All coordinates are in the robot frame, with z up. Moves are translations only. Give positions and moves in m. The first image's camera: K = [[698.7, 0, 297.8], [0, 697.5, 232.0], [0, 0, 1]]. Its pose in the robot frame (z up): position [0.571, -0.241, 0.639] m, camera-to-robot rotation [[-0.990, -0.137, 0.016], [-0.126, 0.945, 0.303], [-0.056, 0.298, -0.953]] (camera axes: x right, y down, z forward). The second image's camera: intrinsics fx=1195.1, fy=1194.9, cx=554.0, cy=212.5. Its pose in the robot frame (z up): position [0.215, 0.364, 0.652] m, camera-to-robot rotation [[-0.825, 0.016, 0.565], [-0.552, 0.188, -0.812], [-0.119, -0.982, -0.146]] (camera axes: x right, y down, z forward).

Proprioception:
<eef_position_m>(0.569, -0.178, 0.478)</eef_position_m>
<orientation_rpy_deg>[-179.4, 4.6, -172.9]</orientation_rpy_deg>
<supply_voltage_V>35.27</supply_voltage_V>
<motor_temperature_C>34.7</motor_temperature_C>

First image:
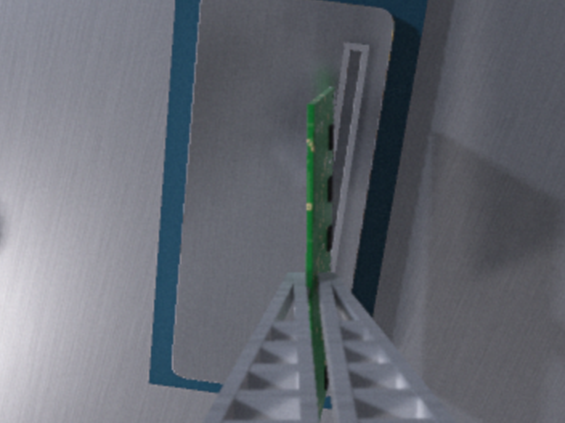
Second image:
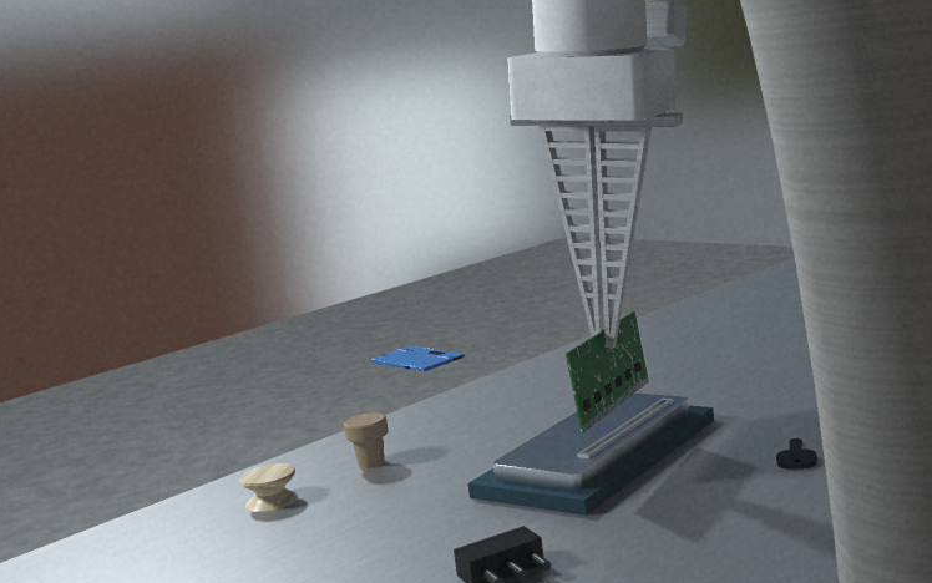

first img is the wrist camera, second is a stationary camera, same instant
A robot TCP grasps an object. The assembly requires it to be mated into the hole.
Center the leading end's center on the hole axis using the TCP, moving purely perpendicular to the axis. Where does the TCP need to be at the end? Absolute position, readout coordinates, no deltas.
(0.569, -0.187, 0.478)
